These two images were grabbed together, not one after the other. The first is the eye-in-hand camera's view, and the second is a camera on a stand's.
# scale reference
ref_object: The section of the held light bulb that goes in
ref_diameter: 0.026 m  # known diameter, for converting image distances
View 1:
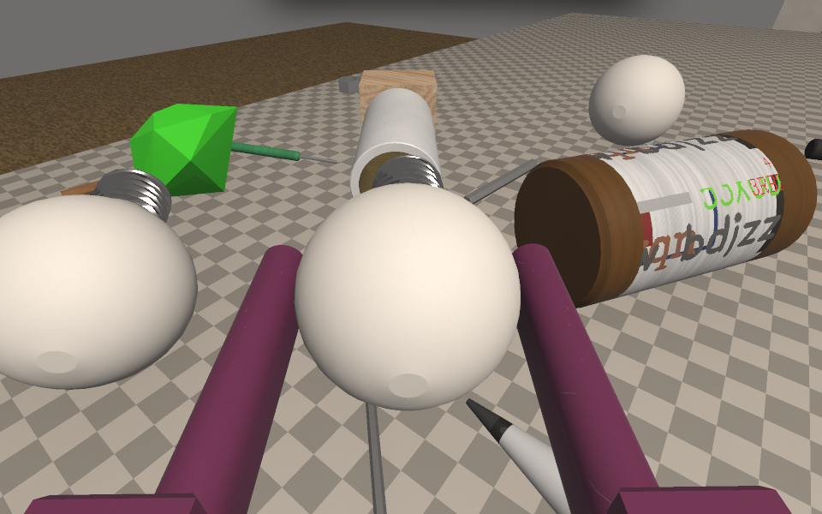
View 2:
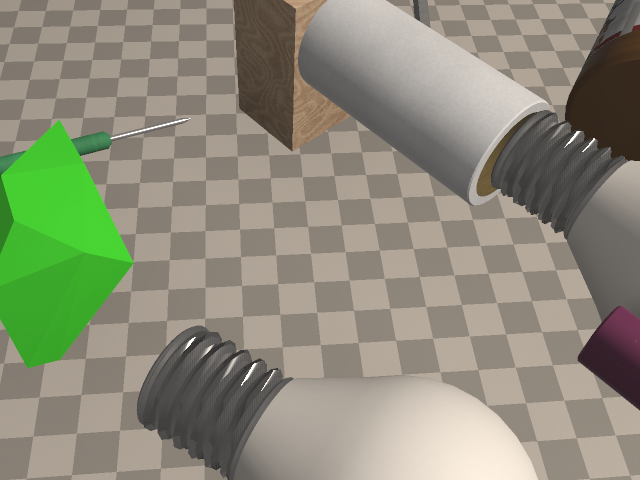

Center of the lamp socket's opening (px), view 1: [396, 186]
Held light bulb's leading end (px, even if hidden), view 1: [407, 186]
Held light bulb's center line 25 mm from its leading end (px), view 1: [407, 223]
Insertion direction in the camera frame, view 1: [-0.01, -0.60, 0.80]
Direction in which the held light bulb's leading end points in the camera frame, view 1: [-0.01, -0.60, 0.80]
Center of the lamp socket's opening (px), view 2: [509, 155]
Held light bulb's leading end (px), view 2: [519, 148]
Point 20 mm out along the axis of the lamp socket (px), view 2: [570, 197]
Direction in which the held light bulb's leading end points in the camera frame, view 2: [-0.68, -0.59, 0.43]
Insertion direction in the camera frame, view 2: [-0.68, -0.59, 0.43]
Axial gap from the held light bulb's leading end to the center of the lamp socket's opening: 0.1 mm
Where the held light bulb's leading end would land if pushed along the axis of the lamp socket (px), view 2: [519, 148]
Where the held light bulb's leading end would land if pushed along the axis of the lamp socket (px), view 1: [407, 186]
